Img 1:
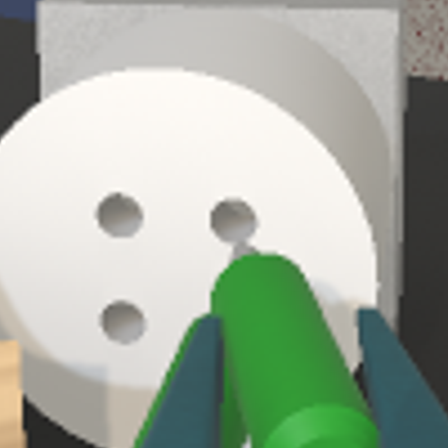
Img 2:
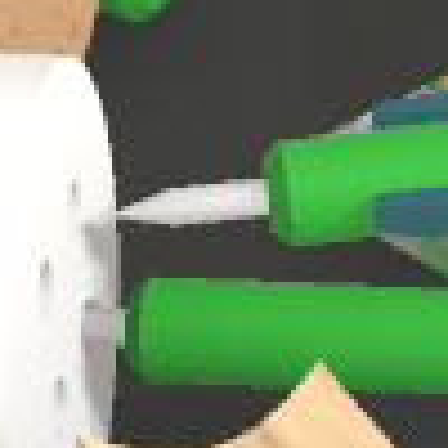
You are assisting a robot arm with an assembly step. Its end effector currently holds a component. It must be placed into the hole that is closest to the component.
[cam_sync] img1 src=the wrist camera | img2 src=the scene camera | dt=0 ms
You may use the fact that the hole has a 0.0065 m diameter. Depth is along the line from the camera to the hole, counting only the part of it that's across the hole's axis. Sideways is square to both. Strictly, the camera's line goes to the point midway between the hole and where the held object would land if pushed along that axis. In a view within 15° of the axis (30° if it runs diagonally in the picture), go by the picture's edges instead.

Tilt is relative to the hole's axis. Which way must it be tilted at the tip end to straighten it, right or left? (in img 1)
right
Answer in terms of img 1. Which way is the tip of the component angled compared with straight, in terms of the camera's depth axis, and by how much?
Away from the camera, 7°
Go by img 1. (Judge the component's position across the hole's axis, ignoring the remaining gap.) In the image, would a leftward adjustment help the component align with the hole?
Yes
